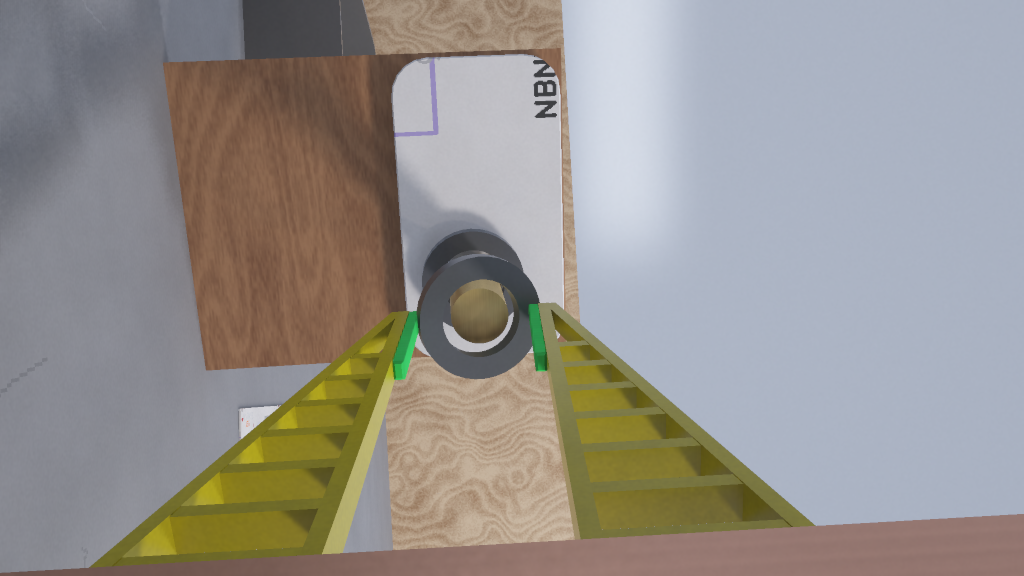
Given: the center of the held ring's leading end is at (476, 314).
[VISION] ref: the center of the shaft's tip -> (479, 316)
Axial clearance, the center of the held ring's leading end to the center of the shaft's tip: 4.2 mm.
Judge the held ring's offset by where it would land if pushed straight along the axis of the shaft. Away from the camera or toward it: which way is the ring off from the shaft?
toward
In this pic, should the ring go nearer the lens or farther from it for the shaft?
Farther
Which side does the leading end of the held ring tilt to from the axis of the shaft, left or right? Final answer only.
left
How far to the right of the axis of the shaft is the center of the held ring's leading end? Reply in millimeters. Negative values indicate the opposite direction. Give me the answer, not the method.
-0.7
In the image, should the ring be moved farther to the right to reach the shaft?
Yes
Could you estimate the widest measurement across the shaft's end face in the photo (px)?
58
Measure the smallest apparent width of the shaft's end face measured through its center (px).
55
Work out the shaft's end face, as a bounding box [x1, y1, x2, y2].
[451, 288, 508, 343]
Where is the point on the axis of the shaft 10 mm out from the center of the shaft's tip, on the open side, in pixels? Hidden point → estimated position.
(482, 328)
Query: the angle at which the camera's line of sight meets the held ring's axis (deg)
19
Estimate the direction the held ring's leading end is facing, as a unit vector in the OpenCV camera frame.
[-0.29, -0.18, 0.94]
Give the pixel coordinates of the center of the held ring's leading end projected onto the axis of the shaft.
(480, 321)
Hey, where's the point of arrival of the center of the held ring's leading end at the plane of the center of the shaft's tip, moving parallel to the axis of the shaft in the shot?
(475, 309)
